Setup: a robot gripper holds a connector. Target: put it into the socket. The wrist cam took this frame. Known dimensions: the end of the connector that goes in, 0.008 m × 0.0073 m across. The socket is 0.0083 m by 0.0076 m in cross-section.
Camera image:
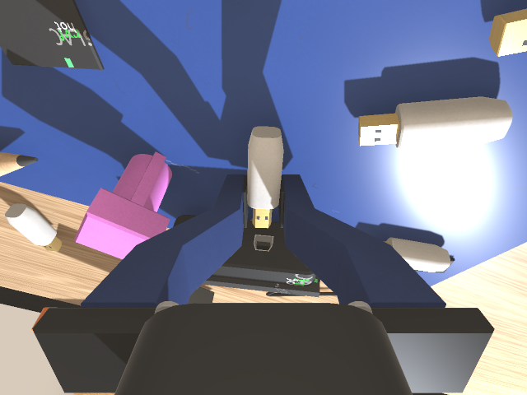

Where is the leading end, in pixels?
[261, 222]
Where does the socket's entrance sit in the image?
[263, 242]
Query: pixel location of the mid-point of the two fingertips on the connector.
[263, 191]
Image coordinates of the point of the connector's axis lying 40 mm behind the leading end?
[266, 136]
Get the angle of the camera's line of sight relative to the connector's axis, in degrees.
50°
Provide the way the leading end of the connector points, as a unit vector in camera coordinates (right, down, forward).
[-0.04, 0.81, 0.58]
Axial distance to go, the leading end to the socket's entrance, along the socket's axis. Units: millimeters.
17 mm
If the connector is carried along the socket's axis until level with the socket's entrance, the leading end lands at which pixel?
[263, 243]
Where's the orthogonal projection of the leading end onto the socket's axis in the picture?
[261, 222]
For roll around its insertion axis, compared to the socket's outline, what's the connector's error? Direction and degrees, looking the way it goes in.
Counterclockwise 8°
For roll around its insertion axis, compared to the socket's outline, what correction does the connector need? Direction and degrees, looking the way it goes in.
Clockwise 8°
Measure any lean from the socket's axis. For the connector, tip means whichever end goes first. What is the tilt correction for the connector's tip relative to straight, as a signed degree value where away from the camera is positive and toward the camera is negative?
+16°
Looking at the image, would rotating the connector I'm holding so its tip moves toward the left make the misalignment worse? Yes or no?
Yes
